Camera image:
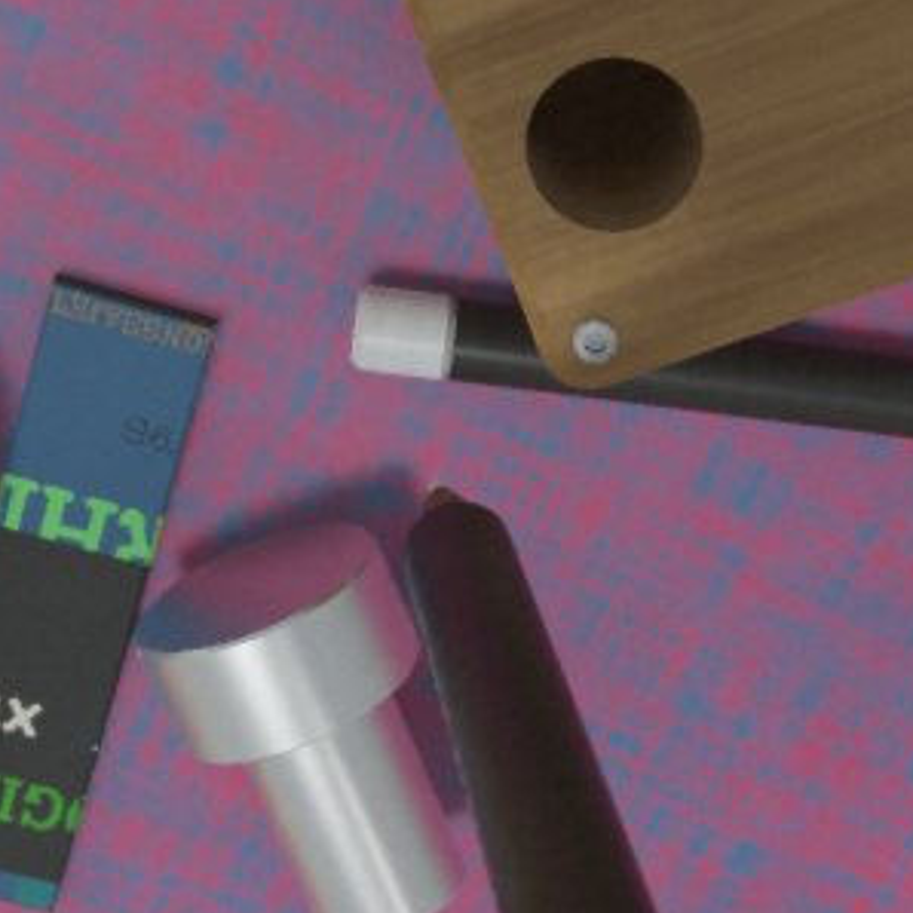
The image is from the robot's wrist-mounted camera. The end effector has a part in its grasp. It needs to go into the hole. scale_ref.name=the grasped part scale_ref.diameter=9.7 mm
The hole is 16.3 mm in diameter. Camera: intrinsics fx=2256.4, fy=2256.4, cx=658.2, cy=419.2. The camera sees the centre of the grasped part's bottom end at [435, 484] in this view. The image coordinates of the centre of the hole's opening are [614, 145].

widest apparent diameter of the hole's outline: 178 px
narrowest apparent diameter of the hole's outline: 174 px
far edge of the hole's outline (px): [615, 232]
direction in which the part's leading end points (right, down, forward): [-0.21, -0.33, 0.92]
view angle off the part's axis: 22.1 degrees
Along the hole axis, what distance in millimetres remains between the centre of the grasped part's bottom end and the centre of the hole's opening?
Hard to tell from nearly end-on: roughly 0 to 9 mm. A side view would help.
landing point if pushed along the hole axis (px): [435, 483]
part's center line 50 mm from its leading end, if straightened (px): [417, 729]
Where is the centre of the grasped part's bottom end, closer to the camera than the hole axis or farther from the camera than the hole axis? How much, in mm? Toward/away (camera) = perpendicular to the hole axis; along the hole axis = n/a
farther, 33 mm
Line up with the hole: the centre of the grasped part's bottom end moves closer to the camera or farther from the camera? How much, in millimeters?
closer, 33 mm
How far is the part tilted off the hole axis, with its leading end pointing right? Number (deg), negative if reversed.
-8.3
